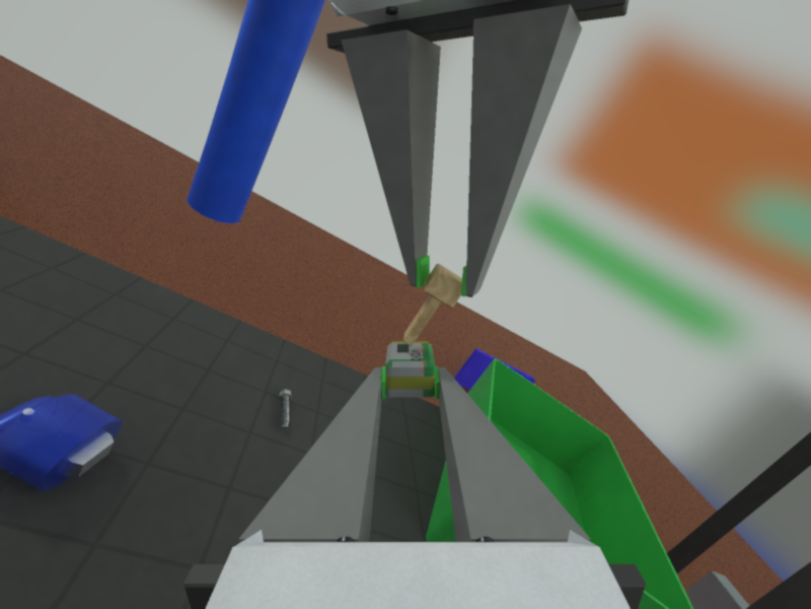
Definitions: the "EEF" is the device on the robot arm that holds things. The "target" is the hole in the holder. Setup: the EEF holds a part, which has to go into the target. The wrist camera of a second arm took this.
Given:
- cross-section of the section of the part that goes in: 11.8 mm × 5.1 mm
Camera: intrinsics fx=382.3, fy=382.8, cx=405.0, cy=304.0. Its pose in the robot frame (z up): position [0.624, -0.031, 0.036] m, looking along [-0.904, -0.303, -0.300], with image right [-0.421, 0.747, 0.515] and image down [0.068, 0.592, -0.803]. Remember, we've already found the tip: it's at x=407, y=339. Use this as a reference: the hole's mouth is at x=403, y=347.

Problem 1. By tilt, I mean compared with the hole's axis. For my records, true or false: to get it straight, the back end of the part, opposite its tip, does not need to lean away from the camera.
False
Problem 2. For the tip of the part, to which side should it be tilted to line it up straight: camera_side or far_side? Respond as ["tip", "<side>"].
["tip", "camera_side"]
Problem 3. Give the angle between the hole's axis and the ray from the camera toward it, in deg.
68°
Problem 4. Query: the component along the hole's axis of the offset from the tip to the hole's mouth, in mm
5.9 mm
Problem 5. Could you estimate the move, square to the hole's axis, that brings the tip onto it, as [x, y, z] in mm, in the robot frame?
[-2.2, -3.5, -1.6]
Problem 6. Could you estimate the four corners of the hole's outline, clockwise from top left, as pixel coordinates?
x=397, y=343, x=408, y=343, x=409, y=352, x=396, y=352
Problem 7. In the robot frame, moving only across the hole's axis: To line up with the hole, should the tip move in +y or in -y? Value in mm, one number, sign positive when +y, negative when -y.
-3.5
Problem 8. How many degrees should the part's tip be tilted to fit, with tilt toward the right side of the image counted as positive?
31°
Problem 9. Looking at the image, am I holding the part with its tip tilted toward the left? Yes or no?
Yes
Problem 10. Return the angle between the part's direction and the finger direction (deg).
31°
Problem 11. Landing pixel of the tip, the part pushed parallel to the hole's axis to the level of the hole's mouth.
x=407, y=350
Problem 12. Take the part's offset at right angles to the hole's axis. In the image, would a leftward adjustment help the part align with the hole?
Yes
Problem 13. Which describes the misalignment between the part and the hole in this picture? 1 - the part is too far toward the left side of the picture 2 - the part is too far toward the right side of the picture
2
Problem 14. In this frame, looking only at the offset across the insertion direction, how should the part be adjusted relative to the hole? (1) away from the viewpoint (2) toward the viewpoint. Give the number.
1
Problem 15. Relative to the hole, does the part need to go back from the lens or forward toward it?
Back from the lens, 3.7 mm.
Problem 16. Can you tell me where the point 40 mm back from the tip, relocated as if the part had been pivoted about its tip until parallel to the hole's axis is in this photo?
x=407, y=264
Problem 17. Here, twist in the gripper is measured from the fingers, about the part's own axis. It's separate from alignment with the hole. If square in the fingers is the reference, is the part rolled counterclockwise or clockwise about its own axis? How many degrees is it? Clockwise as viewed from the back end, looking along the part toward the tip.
Counterclockwise, 29°
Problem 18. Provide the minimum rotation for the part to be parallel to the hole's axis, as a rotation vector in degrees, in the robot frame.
[29, 11, 0]
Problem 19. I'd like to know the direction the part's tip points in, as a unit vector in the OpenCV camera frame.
[-0.52, 0.80, 0.29]
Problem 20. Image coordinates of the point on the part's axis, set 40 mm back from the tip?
x=449, y=276
